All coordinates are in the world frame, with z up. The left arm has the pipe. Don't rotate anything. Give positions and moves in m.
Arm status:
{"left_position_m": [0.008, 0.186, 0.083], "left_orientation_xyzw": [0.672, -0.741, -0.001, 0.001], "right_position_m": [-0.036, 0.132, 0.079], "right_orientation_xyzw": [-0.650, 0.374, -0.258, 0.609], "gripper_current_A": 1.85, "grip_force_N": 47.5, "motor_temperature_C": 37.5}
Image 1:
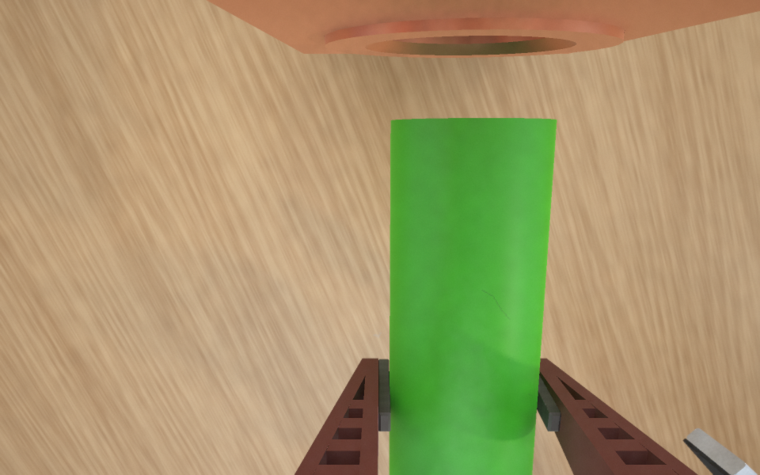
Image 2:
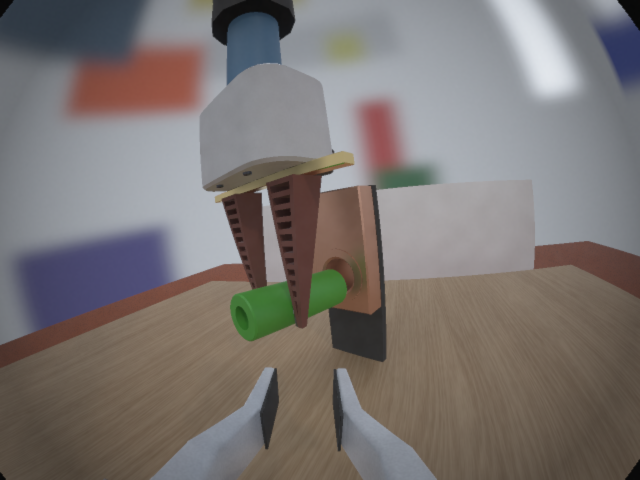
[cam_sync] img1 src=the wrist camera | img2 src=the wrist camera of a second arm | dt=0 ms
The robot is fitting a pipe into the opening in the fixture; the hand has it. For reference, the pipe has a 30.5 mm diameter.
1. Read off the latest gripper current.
1.85 A
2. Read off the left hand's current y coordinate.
0.186 m
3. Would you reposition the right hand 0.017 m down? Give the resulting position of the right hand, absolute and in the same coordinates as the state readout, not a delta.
[-0.036, 0.132, 0.062]
